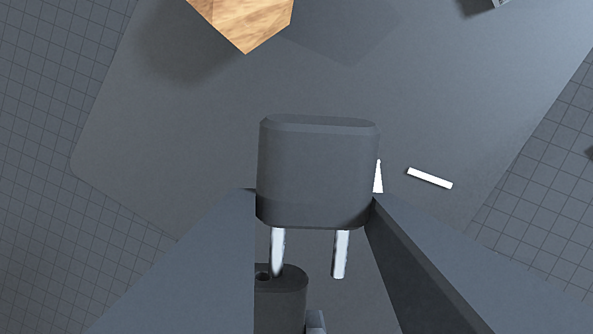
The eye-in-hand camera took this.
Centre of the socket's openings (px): [231, 275]
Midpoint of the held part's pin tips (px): [306, 275]
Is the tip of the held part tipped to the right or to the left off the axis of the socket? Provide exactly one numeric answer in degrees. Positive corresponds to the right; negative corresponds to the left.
-0.5
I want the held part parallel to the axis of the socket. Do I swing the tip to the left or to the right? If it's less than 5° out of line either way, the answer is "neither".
neither
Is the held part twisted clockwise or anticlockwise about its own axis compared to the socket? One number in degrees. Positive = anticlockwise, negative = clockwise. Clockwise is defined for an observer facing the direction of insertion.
0.0
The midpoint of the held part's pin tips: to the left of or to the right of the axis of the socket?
Right
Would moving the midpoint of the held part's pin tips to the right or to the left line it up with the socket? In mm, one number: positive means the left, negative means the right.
23
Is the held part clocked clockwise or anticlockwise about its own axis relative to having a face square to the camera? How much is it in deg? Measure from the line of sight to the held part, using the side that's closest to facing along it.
Anticlockwise, 8.8°
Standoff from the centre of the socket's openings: 0 mm
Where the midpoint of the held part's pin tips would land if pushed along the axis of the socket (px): [306, 276]
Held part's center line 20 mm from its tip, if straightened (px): [311, 215]
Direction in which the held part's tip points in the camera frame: [-0.08, 0.95, 0.31]
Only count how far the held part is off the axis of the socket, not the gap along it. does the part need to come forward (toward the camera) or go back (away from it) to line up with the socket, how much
forward, 1 mm
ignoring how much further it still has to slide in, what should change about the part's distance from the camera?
make it closer
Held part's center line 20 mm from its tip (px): [312, 215]
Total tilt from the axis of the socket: 0.7°
